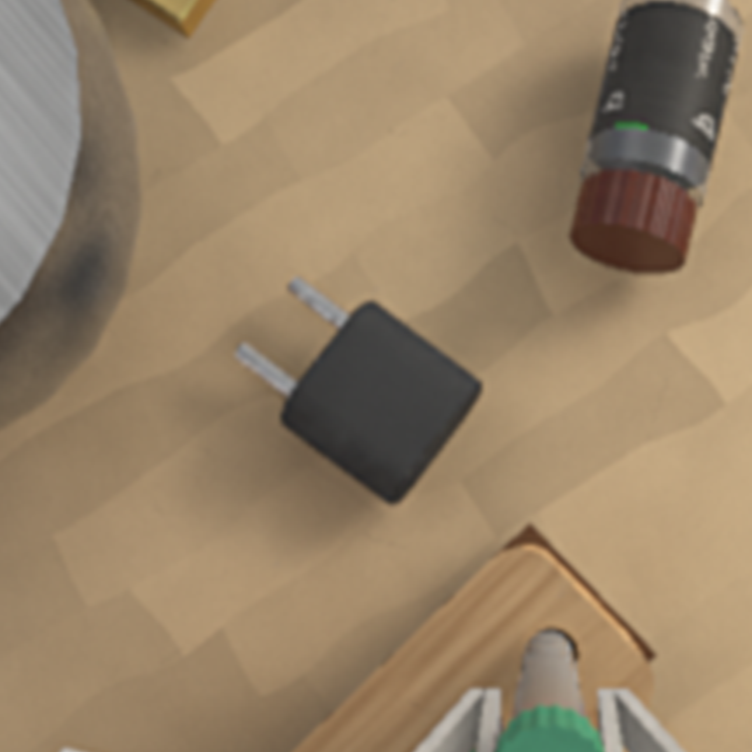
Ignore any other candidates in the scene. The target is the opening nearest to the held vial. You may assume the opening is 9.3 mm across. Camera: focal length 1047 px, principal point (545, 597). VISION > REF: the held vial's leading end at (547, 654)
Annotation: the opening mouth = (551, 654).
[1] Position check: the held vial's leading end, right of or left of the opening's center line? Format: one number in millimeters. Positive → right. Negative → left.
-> -0.7
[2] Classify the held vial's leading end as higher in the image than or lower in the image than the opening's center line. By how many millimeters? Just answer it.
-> higher, 0.1 mm
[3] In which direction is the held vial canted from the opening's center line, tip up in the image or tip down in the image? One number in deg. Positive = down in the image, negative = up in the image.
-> -1
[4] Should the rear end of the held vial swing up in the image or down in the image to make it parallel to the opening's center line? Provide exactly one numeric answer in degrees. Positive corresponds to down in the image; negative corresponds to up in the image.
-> -1
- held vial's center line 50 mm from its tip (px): (548, 701)
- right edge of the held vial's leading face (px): (569, 654)
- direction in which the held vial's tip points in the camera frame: [0.00, -0.07, 1.00]
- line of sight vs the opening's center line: 6 deg
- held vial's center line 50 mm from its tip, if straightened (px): (544, 697)
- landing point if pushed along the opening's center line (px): (547, 654)
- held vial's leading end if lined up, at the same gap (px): (551, 654)
